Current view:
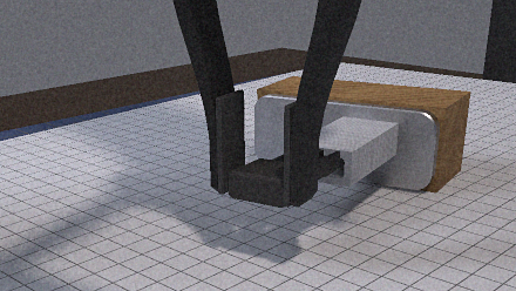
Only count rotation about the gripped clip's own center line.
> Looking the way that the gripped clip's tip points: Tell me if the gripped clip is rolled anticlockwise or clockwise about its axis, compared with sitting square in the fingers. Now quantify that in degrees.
0°
